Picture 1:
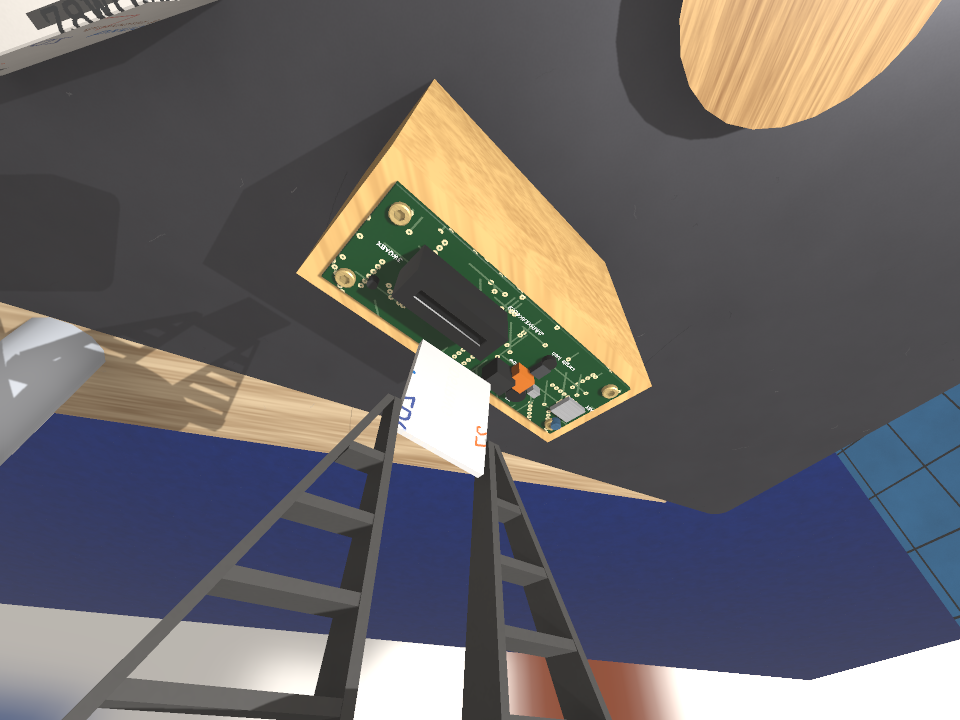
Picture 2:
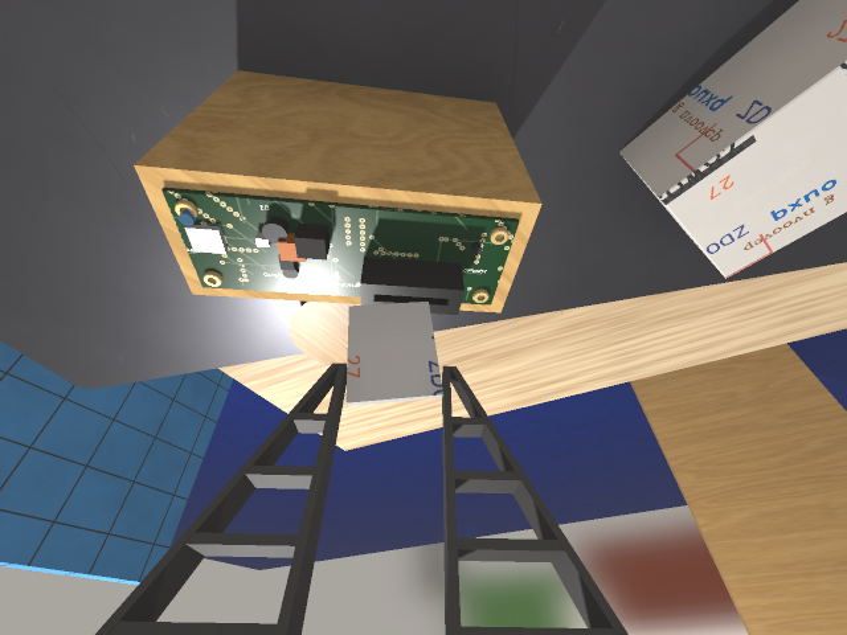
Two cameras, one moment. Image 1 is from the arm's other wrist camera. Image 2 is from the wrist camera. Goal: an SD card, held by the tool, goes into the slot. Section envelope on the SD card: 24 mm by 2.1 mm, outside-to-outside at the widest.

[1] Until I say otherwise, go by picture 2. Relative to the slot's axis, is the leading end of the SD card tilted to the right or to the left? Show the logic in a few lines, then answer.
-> Leading end at (389, 305)
30 mm back along its center line: (395, 393)
If it were straight, that would be at (384, 391)
The difference has a component of 10.1 px to the right
At about 4.0 px/mm, that's 10.1 / 4.0 = 2.5 mm
Its back end leans asin(2.5 / 30) = 5° that way, so its leading end points to the left
=> left
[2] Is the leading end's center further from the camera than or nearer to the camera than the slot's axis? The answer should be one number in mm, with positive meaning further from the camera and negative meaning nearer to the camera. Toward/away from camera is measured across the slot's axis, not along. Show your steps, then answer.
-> Picture 2: leading end at (389, 305), slot at (411, 300)
Picture 1: leading end at (456, 364), slot at (452, 319)
Let g be the gap along the axis, d the offset away from picture 2's camera, and s the offset to the right in picture 2
s ≈ -7.1 mm
In picture 2 it looks 1.6 mm out along the axis: 0.71 g + 0.71 d + 0.03 s = 1.6
In picture 1 it looks 12.3 mm out along the axis: 0.61 g - 0.67 d - 0.42 s = 12.3
Solving: g = 8.6 mm, d = -6.1 mm
=> -6.1
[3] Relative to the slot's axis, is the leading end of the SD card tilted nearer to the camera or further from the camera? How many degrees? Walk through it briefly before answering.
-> If it were straight, the SD card would be seen about 46° from end-on
It's seen about 48° from end-on
Its back end leans 48 - 46 = 2° further from the camera, so its leading end points nearer to the camera
=> 2° nearer
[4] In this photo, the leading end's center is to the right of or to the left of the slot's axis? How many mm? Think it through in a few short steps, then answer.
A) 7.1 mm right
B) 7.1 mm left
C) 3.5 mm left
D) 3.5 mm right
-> Leading end at (389, 305), slot at (411, 300)
Gap along the axis ≈ 8.7 mm
Pushed straight in, it lands at (390, 286)
Its miss has a component of 21.7 px to the left
Scale that way ≈ 3.06 px/mm
Offset = 21.7 / 3.06 = 7.1 mm
=> B
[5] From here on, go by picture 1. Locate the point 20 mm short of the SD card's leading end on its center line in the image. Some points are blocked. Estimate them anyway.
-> (446, 414)
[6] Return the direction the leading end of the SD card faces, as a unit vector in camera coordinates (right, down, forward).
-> [0.07, -0.61, 0.79]
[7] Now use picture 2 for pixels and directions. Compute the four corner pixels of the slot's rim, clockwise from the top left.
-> (374, 294), (448, 299), (447, 305), (374, 300)
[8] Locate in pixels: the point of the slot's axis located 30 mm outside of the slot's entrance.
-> (412, 376)
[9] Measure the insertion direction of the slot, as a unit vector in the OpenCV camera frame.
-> [-0.04, -0.72, 0.69]
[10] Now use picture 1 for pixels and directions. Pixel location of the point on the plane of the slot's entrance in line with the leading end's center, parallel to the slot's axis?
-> (458, 344)
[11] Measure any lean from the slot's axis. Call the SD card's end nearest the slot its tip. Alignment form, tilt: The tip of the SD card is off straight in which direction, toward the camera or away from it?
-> The tip is off straight by 4° away from the camera.
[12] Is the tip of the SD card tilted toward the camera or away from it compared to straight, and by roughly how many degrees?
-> Away from the camera, 4°
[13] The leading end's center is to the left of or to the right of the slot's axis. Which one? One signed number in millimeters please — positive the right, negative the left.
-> 2.6
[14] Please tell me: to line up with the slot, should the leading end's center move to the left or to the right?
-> left
